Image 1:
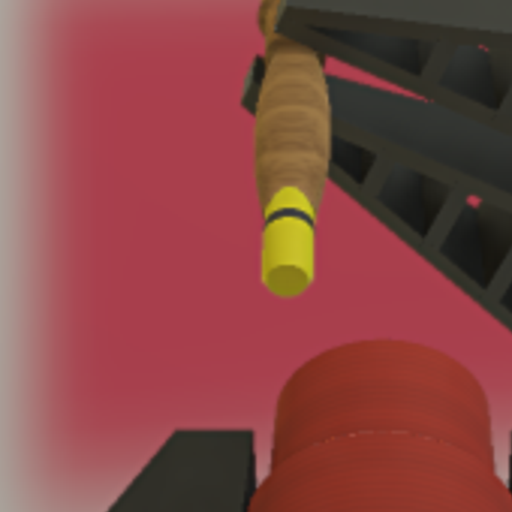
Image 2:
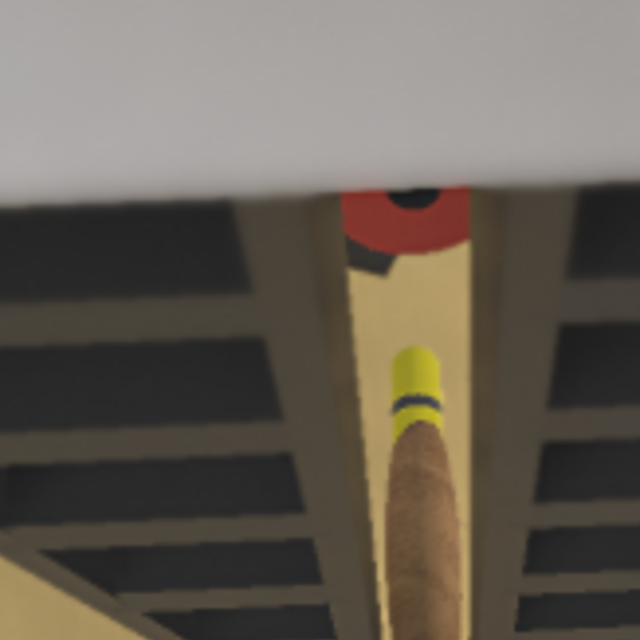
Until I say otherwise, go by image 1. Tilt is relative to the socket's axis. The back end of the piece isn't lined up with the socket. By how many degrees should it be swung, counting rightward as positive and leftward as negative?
+2.5°
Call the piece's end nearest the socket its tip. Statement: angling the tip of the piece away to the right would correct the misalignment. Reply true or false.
false
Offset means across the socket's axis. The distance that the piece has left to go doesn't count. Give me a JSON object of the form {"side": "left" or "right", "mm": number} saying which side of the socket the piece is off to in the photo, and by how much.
{"side": "left", "mm": 9.7}
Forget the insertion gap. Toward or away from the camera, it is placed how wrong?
Too much toward the camera
